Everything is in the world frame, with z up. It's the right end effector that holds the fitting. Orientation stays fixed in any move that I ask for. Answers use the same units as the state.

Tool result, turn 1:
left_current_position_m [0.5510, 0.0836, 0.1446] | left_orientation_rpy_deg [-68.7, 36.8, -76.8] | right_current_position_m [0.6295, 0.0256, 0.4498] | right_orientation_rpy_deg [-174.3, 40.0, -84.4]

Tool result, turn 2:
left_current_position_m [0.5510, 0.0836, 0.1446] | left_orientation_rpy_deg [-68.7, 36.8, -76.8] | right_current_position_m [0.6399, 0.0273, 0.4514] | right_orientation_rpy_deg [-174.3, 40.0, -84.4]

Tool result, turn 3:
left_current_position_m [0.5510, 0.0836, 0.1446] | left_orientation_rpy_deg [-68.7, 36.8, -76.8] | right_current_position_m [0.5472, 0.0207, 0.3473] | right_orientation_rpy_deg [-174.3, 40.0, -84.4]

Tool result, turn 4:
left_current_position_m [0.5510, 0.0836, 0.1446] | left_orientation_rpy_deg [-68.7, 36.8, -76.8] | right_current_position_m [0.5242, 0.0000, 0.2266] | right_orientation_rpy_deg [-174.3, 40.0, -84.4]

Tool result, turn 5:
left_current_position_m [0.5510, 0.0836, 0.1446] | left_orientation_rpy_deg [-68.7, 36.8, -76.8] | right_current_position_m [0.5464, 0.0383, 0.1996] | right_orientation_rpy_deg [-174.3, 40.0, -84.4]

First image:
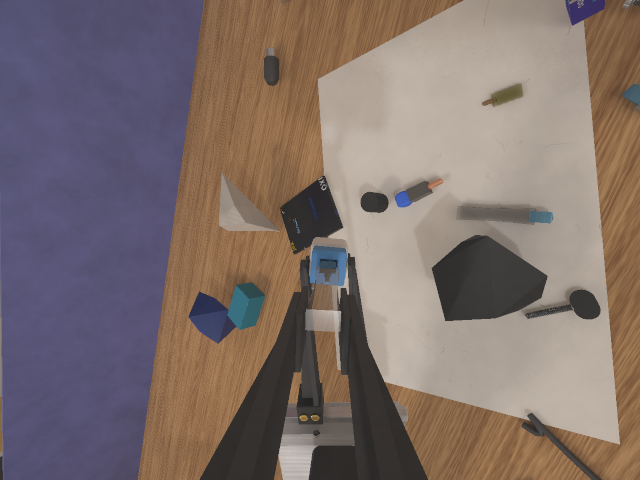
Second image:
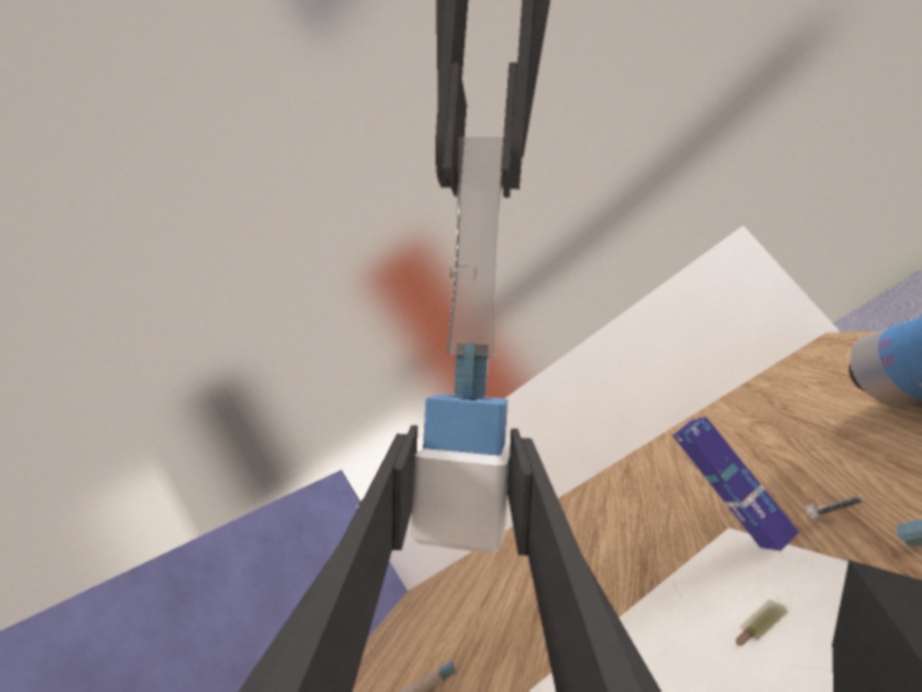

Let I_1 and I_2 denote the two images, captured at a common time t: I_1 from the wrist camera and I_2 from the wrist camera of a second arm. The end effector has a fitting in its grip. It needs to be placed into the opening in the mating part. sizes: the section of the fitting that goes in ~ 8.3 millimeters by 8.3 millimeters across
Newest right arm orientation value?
[-174.3, 40.0, -84.4]
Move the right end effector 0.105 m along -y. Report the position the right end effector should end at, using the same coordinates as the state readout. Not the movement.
[0.5464, -0.0667, 0.1996]
